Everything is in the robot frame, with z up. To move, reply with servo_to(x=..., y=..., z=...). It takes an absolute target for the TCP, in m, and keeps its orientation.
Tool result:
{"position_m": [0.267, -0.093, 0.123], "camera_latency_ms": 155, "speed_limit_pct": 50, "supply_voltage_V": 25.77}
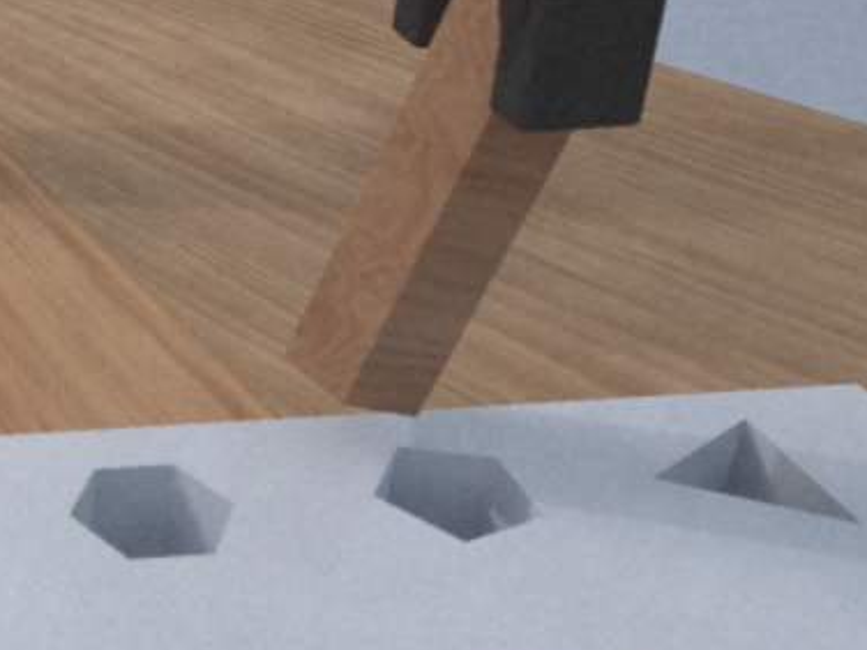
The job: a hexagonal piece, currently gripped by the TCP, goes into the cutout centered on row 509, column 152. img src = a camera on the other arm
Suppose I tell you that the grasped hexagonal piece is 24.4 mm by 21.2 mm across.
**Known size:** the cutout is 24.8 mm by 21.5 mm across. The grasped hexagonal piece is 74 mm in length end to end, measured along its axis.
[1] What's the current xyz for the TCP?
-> [0.267, -0.093, 0.123]

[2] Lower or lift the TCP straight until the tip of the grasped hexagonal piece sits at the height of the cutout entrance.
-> servo_to(x=0.267, y=-0.093, z=0.113)

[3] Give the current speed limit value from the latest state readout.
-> 50%
